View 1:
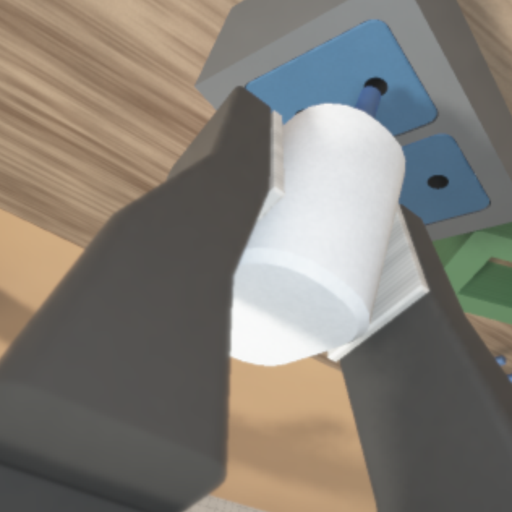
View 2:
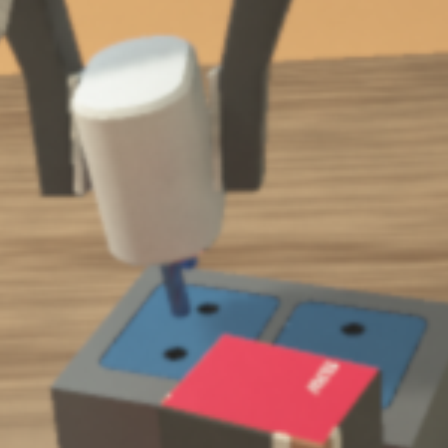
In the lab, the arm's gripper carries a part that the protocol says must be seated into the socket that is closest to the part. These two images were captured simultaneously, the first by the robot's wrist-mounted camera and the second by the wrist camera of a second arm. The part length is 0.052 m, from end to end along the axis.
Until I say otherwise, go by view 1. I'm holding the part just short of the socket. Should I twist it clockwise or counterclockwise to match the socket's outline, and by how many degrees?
Clockwise, 16 degrees.
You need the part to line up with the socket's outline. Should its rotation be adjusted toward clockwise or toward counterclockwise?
It should be adjusted toward clockwise.
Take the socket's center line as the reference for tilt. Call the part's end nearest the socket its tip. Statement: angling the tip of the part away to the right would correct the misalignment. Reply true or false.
false
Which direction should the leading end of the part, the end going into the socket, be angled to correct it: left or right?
left
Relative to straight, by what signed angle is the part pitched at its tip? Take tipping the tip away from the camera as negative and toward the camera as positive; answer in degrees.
-2°
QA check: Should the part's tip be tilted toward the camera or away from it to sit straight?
The tip should be tilted 2° toward the camera.
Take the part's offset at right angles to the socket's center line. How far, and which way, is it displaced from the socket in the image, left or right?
1 mm right
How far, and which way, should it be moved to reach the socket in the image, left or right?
1 mm left
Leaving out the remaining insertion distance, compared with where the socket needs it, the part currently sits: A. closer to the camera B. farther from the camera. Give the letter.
A
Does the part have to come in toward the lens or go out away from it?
out
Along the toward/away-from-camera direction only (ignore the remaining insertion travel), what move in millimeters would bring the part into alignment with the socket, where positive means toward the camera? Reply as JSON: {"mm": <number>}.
{"mm": -3}
